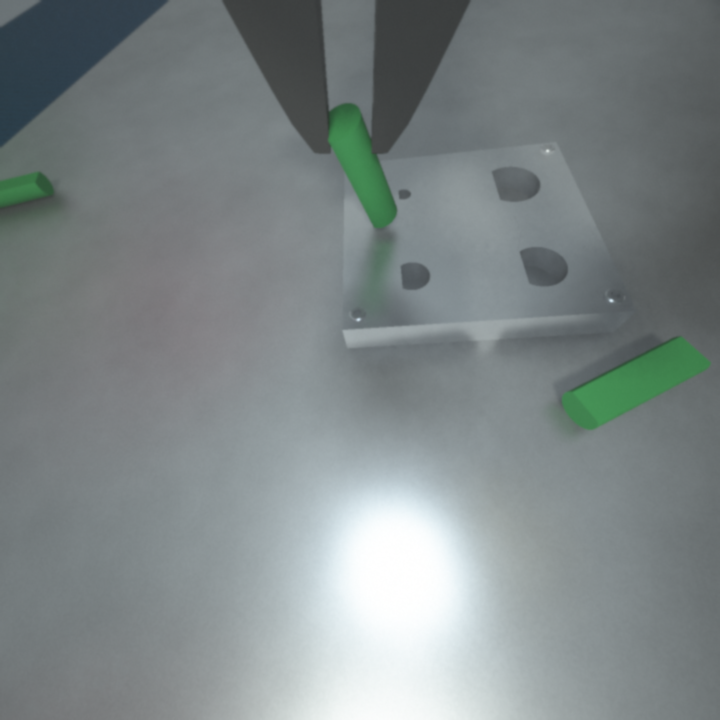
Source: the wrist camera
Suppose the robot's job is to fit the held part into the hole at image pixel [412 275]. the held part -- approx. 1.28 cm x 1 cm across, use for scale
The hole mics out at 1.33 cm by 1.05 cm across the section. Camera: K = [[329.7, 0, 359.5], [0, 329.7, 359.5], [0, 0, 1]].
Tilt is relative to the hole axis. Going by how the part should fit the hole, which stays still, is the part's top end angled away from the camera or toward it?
The top end is angled 13 degrees toward the camera.
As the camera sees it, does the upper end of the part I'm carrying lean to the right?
No
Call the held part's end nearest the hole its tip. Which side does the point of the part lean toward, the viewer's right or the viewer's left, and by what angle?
The viewer's right, 14°
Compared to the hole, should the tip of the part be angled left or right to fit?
Left.
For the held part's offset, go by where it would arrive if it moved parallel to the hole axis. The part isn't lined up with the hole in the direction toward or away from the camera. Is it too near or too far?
Too far
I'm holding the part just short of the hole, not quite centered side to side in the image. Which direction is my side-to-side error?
Leftward.
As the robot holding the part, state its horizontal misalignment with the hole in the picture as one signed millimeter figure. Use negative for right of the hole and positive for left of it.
+11.4 mm
